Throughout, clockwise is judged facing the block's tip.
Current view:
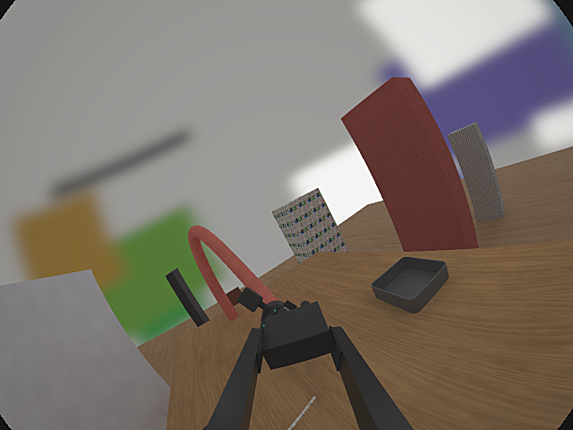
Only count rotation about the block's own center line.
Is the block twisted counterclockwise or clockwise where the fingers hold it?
clockwise

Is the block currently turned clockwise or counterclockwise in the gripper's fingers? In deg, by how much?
clockwise, 19°
